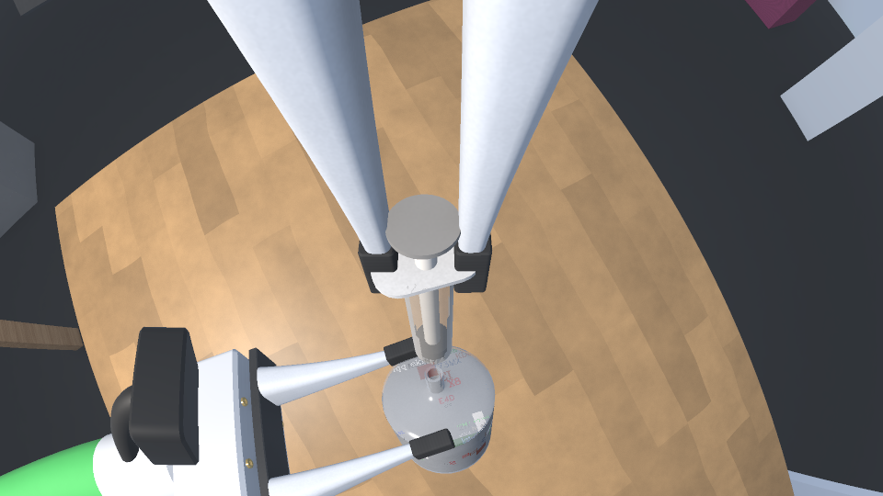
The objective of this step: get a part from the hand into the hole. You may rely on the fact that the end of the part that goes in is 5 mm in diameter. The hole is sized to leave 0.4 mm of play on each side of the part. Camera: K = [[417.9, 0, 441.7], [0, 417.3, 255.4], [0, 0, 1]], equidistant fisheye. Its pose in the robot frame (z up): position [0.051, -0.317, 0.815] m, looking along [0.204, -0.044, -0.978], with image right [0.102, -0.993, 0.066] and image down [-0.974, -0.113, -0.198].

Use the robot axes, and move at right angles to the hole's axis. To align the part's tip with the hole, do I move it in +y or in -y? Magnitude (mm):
+y, 3 mm
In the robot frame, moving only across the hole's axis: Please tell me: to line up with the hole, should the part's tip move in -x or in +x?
+x
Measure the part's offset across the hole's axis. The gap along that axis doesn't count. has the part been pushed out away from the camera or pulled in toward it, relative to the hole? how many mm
pulled in toward the camera, 5 mm
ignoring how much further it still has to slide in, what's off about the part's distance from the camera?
it's too close
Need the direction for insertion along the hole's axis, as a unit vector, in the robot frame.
[-0.48, -0.18, -0.86]
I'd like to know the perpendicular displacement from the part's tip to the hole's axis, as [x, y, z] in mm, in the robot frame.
[3.4, 2.6, -2.4]
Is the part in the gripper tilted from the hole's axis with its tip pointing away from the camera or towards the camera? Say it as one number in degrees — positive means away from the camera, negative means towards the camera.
9
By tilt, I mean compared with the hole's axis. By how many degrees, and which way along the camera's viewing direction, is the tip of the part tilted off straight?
9° away from the camera
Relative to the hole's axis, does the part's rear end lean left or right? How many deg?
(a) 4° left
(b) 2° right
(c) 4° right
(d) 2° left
b
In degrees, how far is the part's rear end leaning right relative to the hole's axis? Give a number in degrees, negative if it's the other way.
2
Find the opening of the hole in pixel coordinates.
[433, 373]
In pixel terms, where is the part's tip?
[434, 359]
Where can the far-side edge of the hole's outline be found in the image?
[432, 368]
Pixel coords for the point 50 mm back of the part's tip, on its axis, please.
[429, 305]
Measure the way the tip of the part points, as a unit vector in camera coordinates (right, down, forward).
[0.01, 0.54, 0.84]
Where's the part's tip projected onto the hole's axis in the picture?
[428, 350]
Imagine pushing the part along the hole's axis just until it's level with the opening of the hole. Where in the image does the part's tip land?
[438, 382]
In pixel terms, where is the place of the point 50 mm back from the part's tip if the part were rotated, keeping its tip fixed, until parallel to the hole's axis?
[420, 285]
